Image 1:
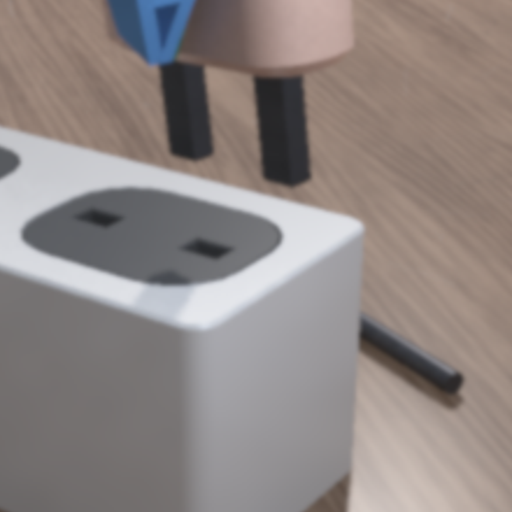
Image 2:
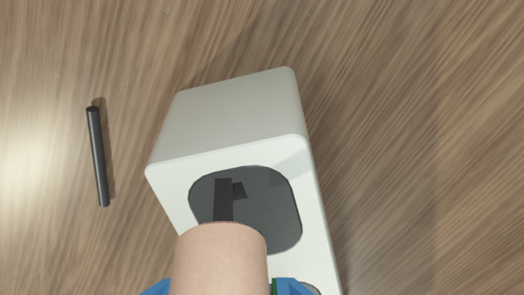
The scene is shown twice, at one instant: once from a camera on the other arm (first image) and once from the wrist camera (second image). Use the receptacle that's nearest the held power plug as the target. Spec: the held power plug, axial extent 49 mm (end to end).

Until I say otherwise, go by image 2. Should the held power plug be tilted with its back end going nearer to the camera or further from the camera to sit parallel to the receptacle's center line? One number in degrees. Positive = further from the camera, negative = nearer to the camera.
-6

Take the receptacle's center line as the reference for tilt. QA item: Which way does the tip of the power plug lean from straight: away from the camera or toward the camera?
The tip leans 6° toward the camera.
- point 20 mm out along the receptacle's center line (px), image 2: (245, 270)
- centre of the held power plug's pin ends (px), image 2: (227, 214)
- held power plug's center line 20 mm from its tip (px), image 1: (224, 38)
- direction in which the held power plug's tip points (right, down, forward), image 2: [-0.06, -0.66, 0.75]
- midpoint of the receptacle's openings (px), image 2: (247, 217)
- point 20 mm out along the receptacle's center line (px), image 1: (148, 113)

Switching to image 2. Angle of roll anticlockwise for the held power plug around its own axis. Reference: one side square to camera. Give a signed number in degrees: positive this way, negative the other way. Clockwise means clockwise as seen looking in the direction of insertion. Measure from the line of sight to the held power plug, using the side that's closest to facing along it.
4
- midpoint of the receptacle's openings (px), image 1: (151, 232)
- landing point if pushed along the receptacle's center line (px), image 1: (237, 255)
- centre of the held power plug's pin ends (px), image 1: (238, 168)

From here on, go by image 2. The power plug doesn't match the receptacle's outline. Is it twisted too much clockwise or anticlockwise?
clockwise

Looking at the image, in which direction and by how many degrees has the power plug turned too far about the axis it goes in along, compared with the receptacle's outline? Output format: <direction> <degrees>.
clockwise 14

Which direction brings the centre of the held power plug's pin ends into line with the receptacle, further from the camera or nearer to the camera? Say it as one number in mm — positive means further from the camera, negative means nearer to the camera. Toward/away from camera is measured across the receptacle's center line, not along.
16

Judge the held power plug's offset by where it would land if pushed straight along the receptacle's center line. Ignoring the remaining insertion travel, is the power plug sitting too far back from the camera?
No.
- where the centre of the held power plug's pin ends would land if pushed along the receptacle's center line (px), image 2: (230, 178)
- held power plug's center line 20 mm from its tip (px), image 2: (225, 285)

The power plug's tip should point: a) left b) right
b

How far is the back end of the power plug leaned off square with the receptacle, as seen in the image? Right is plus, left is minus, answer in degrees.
3°

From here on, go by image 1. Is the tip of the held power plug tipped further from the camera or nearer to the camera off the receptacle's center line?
nearer

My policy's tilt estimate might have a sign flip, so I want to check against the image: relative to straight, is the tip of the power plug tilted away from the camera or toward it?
The tip is tilted toward the camera.

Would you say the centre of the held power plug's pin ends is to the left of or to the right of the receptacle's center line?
right
